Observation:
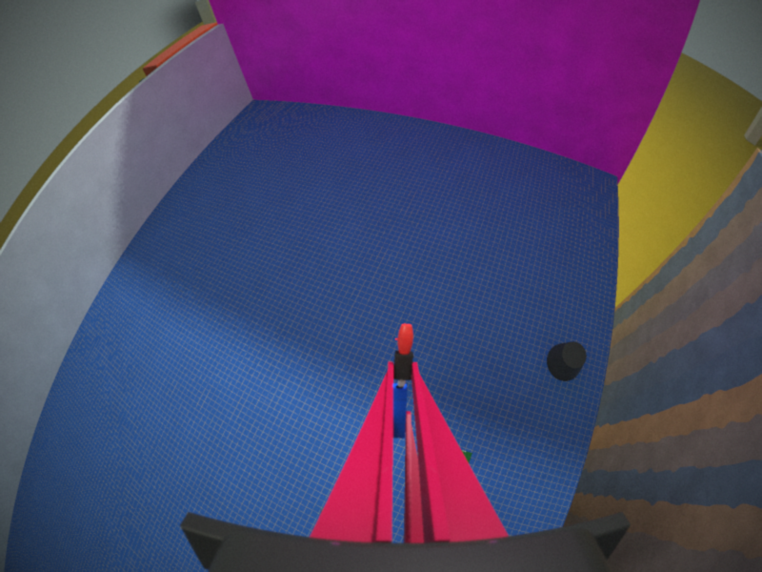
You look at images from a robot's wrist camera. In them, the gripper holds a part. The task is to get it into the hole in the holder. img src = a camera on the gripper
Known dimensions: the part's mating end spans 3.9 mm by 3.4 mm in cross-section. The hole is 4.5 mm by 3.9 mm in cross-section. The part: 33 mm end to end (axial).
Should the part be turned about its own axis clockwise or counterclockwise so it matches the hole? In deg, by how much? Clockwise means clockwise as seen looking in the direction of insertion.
Hard to tell from this view: probably between 40° clockwise and 23° counterclockwise. I'd look again from closer, or from another side.
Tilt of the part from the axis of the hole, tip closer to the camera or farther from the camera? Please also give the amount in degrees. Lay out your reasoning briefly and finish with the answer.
If it were straight, the part would be seen about 61° from end-on
It's seen about 63° from end-on
Its tail end leans 63 - 61 = 2° farther from the camera, so its tip points closer to the camera
Answer: Closer, 2°
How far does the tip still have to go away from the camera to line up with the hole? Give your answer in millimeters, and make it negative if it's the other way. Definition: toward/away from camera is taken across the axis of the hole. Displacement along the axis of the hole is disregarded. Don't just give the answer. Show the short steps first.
Tip at (401, 385), hole at (399, 386)
Gap along the axis ≈ 3.6 mm
Pushed straight in, it lands at (401, 391)
Its miss has a component of 4.4 px closer to the camera
Scale that way ≈ 0.9 px/mm
Offset = 4.4 / 0.9 = 4.9 mm
Answer: 4.9
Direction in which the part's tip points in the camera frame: [-0.06, 0.98, 0.19]
